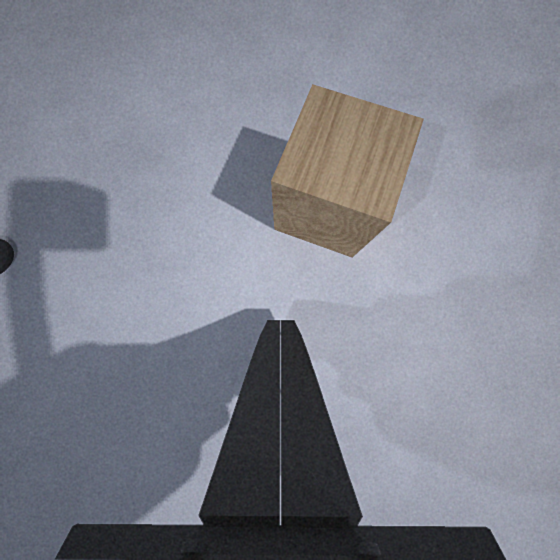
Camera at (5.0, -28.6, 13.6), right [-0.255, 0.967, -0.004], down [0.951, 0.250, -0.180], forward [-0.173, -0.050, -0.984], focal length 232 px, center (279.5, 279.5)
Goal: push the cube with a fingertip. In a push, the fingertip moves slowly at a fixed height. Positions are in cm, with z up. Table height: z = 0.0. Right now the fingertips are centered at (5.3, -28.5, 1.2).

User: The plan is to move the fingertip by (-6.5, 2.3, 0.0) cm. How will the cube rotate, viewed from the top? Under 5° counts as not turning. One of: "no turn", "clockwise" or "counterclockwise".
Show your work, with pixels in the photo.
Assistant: The push goes from (280, 329) to (349, 226).
In the photo, it goes mostly up.
The center of mass is at (335, 184). Projected to the push's height, it's at (330, 197).
The push's line passes right of the center of mass.
Pushing up, right of the center of mass, turns it counterclockwise.
Answer: counterclockwise
